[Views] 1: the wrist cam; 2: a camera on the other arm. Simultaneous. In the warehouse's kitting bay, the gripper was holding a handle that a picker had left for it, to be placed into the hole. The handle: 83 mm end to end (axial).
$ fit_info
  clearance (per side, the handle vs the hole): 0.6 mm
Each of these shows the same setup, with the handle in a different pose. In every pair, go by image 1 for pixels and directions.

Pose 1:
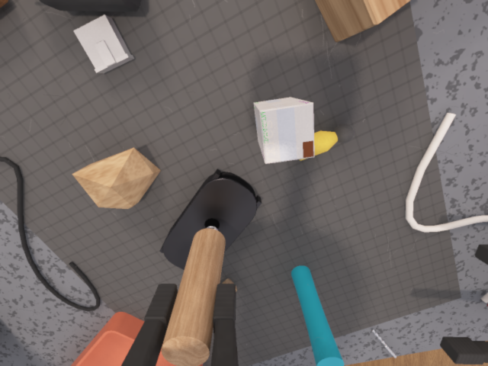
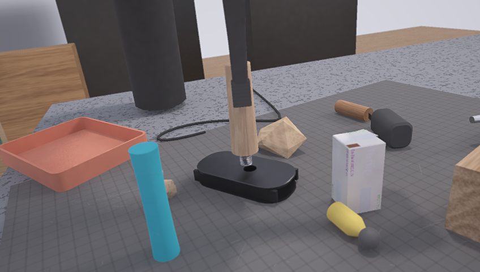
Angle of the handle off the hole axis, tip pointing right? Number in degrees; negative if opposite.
0.6
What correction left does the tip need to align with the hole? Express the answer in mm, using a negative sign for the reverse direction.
0.6
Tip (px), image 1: (211, 231)
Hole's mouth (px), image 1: (212, 224)
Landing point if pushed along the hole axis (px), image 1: (212, 227)
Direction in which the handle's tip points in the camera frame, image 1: [0.00, -0.38, 0.92]

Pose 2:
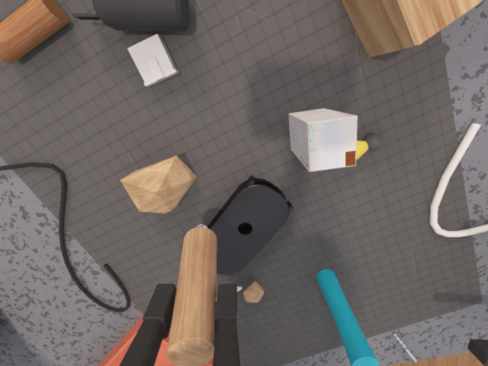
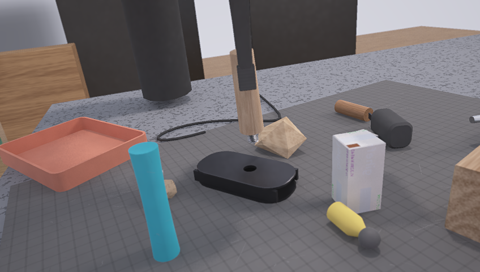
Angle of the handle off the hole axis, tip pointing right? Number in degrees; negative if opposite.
-6.9
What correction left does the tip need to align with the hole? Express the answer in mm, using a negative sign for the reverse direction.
-32.1
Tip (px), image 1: (201, 229)
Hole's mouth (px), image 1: (245, 228)
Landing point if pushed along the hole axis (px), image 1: (203, 221)
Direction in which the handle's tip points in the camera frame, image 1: [-0.12, -0.41, 0.90]

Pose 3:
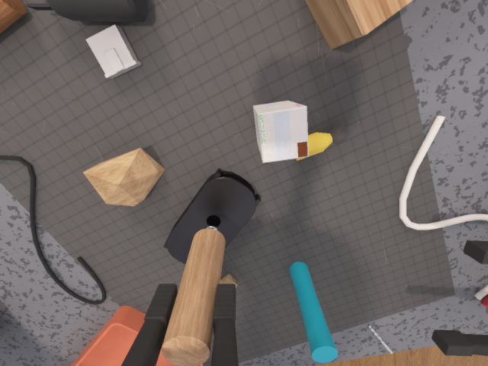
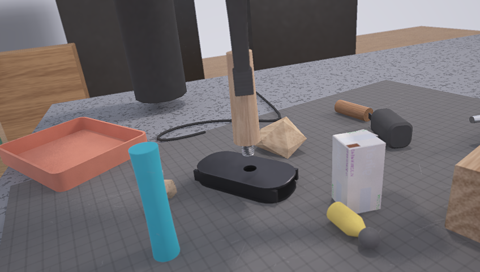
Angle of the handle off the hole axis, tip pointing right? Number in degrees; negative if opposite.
-0.1
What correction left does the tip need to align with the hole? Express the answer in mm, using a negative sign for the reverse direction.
0.1
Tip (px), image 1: (211, 231)
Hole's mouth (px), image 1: (213, 221)
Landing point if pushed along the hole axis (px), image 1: (213, 221)
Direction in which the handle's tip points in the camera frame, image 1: [-0.01, -0.38, 0.92]

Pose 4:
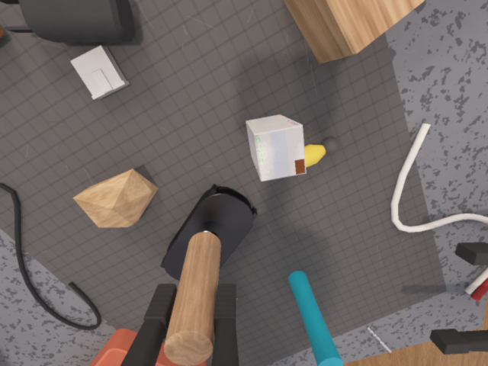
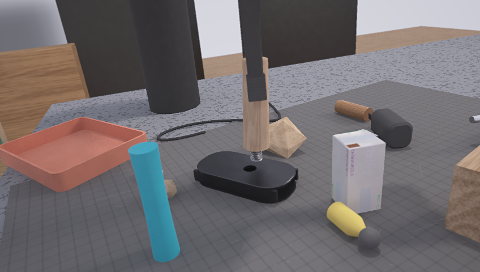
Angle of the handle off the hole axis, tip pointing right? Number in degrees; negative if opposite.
0.8
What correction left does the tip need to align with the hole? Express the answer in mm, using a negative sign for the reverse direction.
-3.5
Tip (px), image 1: (206, 236)
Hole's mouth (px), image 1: (211, 237)
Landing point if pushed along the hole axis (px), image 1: (207, 231)
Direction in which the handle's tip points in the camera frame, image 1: [-0.07, -0.31, 0.95]

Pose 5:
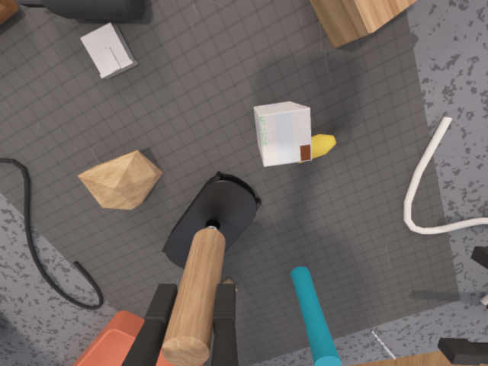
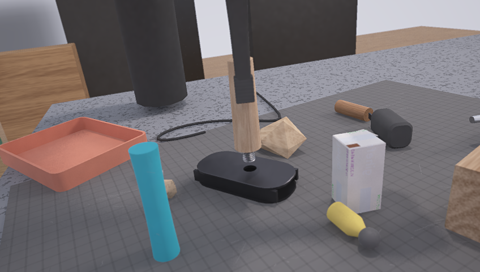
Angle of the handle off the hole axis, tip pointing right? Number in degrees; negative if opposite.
0.0
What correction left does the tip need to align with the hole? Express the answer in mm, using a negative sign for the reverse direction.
0.0
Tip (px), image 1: (211, 231)
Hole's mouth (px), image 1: (212, 225)
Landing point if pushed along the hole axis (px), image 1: (212, 225)
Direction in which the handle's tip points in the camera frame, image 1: [0.00, -0.38, 0.92]
